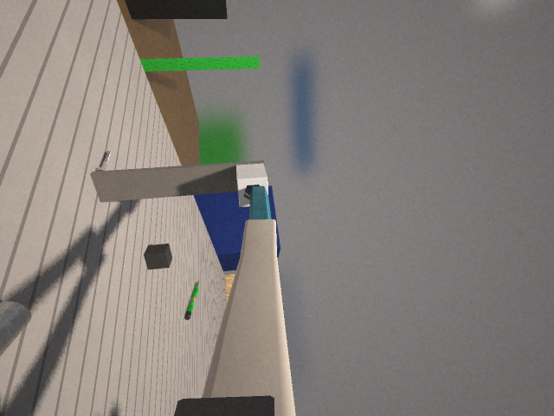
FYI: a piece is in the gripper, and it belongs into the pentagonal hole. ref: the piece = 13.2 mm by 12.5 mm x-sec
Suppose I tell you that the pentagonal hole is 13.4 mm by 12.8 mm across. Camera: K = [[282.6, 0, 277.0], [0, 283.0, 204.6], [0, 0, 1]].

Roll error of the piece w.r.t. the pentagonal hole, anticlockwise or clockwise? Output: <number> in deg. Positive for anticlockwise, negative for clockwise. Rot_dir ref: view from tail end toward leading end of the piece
0

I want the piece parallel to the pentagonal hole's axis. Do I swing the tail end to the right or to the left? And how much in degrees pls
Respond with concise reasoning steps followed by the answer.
Leading end at x=258, y=193
30 mm back along its center line: x=260, y=215
If it were straight, that would be at x=263, y=215
The difference has a component of 2.9 px to the left
At about 1.66 px/mm, that's 2.9 / 1.66 = 1.7 mm
Its tail end leans asin(1.7 / 30) = 3° that way, so its leading end points to the right
Answer: 3° right
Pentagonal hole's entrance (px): x=253, y=192
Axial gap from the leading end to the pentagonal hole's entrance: 1.9 mm
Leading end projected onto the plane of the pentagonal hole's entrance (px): x=258, y=192
